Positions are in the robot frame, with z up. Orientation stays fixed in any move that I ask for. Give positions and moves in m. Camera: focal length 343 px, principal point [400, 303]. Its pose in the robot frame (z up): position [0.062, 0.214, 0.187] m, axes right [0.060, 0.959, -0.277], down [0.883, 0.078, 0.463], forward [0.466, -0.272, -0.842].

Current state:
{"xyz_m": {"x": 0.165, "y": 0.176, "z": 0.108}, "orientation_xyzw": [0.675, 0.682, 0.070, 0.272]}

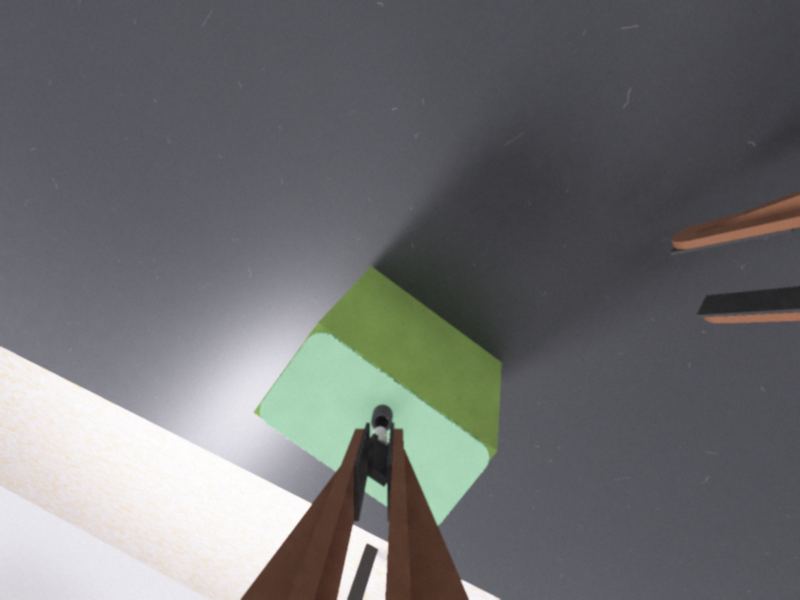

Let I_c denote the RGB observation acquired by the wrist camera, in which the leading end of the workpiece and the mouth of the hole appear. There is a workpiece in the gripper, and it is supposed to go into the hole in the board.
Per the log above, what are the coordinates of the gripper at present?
{"x": 0.165, "y": 0.176, "z": 0.108}

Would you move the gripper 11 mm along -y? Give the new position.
{"x": 0.165, "y": 0.165, "z": 0.108}

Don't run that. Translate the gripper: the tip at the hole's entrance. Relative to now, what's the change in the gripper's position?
{"x": 0.007, "y": -0.004, "z": -0.012}
